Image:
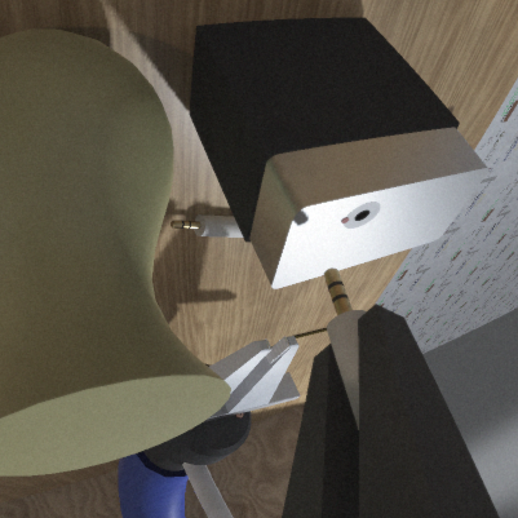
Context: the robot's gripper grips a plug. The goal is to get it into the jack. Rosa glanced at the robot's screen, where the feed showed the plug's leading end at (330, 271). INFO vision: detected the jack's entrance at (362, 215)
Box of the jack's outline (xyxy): [354, 209, 369, 221]
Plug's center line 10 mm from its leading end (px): (343, 307)
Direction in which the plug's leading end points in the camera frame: [-0.24, -0.76, 0.61]
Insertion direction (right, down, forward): [-0.41, -0.80, 0.43]
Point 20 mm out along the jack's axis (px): (403, 285)
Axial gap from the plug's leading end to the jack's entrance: 9 mm
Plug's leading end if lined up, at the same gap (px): (380, 245)
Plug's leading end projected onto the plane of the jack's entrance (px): (313, 239)
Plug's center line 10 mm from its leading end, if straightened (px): (350, 308)

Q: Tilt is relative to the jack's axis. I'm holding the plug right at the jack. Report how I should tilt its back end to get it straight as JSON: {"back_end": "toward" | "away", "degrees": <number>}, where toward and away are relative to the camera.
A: {"back_end": "away", "degrees": 13}

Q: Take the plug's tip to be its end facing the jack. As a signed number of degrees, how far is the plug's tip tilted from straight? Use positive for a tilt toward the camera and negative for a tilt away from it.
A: -13°

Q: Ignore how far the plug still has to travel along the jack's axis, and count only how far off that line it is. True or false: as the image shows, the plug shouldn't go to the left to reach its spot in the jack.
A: True

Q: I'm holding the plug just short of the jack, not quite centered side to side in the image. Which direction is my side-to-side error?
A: Leftward.

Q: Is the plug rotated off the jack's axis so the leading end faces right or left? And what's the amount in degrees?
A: 6° right
